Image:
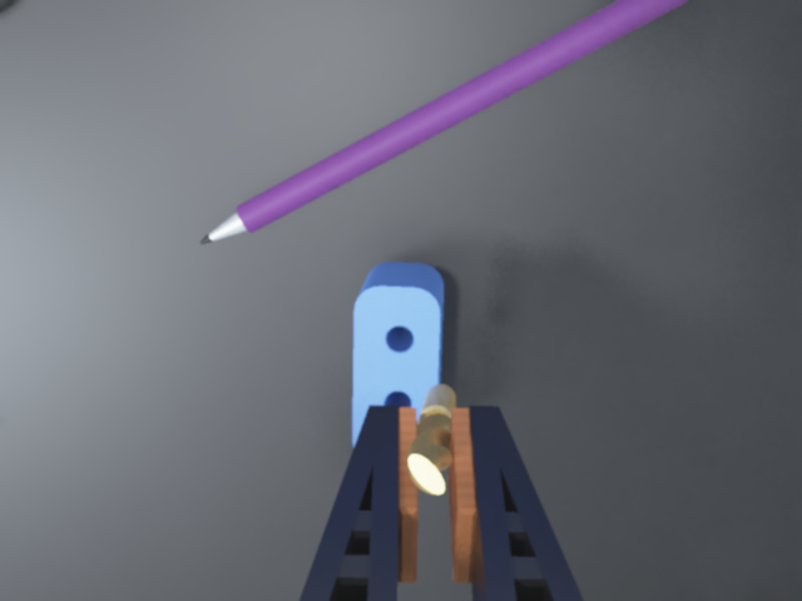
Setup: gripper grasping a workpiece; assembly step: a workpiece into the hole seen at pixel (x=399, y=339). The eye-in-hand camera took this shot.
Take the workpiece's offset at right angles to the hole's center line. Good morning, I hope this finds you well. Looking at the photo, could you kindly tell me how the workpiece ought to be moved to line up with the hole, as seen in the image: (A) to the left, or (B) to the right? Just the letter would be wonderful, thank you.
A
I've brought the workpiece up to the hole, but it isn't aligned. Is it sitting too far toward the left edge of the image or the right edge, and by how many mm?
The right edge, 9.9 mm
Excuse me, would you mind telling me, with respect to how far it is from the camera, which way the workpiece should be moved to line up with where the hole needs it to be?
Farther from the camera
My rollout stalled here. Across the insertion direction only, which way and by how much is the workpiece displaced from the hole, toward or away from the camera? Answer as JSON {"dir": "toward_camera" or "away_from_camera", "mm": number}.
{"dir": "toward_camera", "mm": 5.2}
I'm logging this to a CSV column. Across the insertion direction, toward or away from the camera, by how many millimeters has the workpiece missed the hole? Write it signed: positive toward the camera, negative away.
5.2
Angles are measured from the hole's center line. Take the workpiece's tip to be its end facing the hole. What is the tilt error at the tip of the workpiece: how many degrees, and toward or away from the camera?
14.0° away from the camera
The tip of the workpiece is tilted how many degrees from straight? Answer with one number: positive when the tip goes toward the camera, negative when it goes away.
-14.0°
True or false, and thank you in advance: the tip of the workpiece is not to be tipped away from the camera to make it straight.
True
